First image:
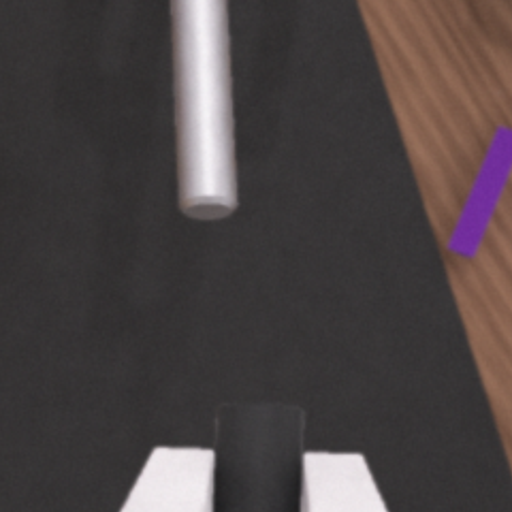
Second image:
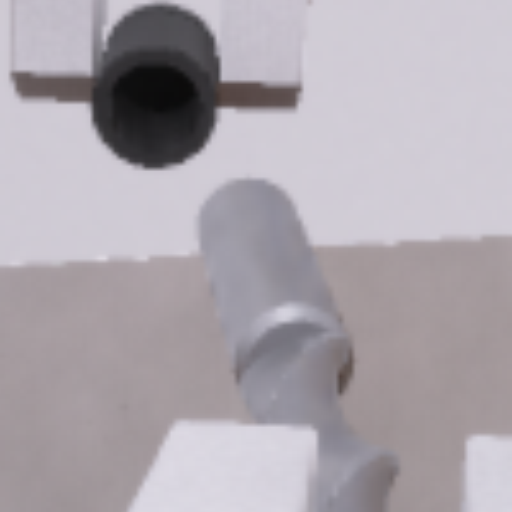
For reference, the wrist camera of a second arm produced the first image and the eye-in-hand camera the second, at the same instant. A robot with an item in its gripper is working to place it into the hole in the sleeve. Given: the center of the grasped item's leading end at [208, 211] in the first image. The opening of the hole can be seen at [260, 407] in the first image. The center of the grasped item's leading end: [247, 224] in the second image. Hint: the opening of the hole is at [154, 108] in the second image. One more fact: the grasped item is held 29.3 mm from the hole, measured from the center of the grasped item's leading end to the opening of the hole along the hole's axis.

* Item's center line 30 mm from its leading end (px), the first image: [200, 26]
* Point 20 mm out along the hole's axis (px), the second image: [148, 154]
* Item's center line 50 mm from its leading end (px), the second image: [321, 441]
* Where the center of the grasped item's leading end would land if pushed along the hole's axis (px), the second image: [244, 148]
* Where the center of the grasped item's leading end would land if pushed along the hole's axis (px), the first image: [199, 408]
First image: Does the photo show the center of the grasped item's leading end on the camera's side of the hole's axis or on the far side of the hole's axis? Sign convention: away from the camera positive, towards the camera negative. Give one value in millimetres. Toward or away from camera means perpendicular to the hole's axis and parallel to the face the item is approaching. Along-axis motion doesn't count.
+3.9
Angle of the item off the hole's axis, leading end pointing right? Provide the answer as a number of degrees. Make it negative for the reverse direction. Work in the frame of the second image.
-5
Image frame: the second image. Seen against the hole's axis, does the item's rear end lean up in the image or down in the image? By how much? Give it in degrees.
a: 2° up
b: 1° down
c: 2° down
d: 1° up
c
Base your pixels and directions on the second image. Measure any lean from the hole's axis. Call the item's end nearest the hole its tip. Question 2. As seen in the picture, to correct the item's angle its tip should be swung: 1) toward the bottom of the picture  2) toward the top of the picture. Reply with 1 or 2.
1
